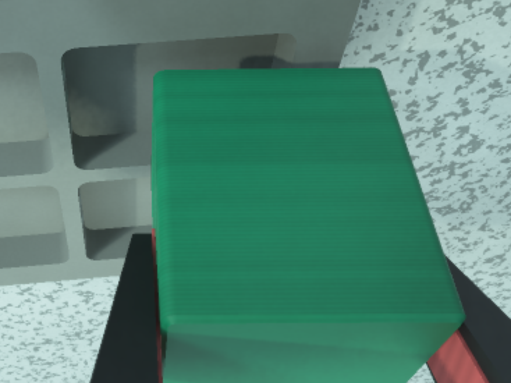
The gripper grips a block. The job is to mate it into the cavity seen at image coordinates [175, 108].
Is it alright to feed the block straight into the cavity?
No. Tilt the block's back end 5.0 degrees right, pivoting on its leading end. Move the block 13.7 mm left and 5.8 mm to the near side. Then guide it straight in.
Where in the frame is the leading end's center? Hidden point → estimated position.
(255, 126)
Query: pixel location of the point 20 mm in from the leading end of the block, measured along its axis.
(268, 213)
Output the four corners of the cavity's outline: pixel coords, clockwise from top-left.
(58, 49), (299, 31), (268, 155), (74, 171)
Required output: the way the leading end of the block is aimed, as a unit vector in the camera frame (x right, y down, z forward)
[0.00, -0.80, 0.60]
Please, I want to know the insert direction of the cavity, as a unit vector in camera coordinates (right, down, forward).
[-0.09, -0.79, 0.60]
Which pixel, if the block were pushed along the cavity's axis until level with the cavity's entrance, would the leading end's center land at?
(250, 110)
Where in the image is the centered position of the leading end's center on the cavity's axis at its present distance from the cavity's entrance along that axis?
(178, 124)
